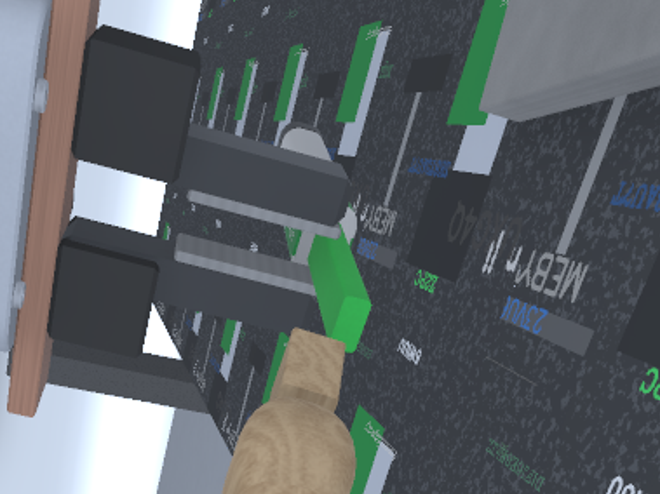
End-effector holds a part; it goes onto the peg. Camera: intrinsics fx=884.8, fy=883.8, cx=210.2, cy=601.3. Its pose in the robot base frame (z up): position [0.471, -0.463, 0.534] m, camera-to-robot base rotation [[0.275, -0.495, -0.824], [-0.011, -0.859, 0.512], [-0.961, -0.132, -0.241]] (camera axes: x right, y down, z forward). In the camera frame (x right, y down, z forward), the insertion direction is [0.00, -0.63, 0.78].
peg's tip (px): (349, 325)
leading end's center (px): (307, 367)
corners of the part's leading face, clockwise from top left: (293, 325), (347, 342), (320, 406), (270, 391)
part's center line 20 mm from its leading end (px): (294, 443)
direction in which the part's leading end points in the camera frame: [0.17, -0.75, 0.64]
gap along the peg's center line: 0.004 m
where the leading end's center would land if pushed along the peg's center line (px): (305, 356)

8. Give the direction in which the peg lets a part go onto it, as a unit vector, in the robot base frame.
[-0.33, 0.94, -0.10]

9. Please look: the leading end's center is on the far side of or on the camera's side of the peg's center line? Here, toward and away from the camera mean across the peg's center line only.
far side

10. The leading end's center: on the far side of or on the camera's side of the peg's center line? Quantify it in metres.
0.003 m to the far side

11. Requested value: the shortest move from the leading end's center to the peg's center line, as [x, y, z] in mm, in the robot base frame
[7.0, 1.8, -5.4]

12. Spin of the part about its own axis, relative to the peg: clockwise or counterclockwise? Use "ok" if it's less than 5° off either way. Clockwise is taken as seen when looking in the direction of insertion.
ok

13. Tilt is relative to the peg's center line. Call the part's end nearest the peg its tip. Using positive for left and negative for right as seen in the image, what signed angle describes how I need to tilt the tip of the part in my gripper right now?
13°

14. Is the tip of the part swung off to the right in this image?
Yes.

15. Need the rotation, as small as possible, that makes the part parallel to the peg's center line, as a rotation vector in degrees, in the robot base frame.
[6, 4, 13]

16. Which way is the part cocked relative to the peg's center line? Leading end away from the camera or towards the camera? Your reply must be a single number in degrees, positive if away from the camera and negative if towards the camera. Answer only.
-7

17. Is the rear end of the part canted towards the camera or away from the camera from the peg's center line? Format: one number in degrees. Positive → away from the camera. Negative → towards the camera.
7

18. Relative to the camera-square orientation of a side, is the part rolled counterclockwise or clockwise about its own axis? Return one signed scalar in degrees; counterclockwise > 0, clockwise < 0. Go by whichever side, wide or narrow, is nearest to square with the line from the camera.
-9
